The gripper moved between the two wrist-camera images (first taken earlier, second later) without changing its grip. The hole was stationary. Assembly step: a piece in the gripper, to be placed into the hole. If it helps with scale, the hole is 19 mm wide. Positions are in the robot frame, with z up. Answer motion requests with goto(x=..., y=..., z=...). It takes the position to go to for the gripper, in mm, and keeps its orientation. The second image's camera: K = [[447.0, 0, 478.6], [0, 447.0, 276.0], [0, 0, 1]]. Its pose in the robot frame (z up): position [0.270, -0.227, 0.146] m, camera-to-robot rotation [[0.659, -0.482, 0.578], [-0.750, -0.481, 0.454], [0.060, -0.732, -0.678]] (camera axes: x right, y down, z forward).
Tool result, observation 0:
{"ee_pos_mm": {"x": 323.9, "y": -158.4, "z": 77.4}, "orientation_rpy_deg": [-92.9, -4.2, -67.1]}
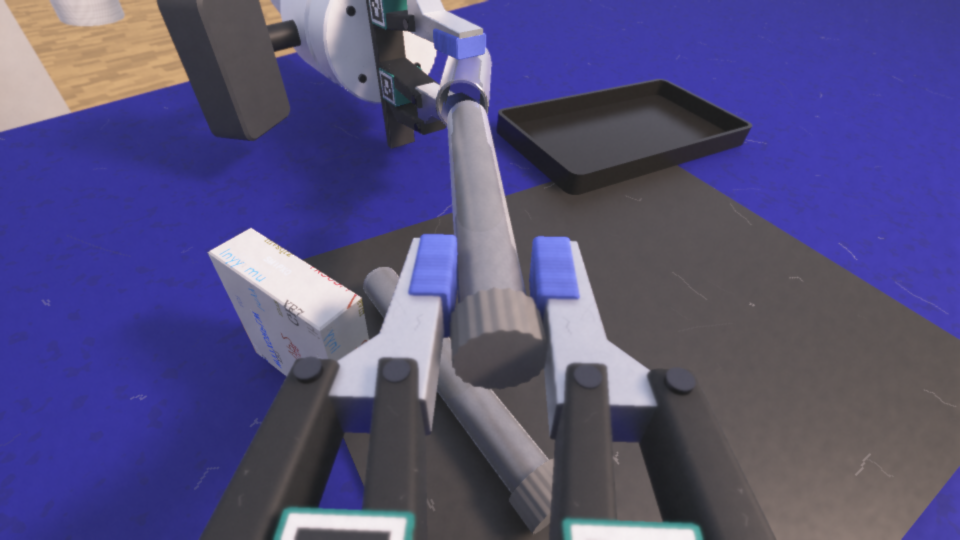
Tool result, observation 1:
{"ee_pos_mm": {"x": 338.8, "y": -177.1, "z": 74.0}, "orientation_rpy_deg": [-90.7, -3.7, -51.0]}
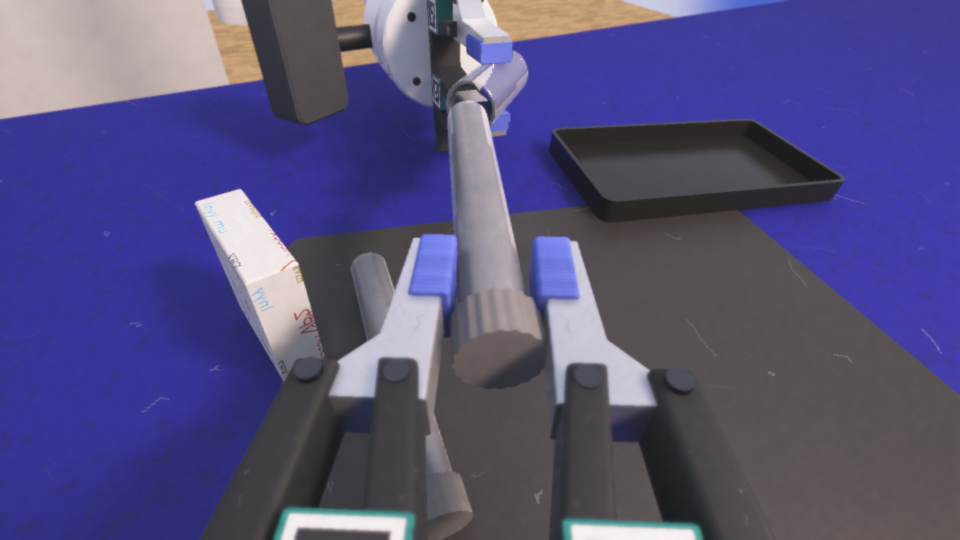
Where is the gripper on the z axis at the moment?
74.0 mm

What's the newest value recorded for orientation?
[-90.7, -3.7, -51.0]

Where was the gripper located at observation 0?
{"x": 323.9, "y": -158.4, "z": 77.4}
